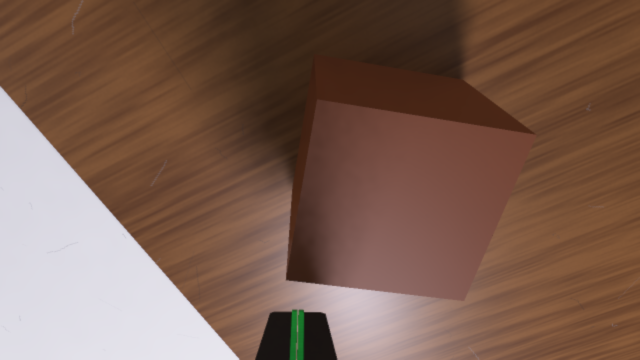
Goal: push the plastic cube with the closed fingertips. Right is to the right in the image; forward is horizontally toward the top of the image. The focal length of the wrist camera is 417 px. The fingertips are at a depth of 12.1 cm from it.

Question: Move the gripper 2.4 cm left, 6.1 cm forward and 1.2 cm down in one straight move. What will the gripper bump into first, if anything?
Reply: The plastic cube

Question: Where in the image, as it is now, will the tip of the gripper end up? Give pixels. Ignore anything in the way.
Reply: [195, 107]

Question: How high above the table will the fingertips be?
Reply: 2.5 cm

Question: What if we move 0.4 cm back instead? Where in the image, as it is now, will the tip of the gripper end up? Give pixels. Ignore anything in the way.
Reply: [297, 332]
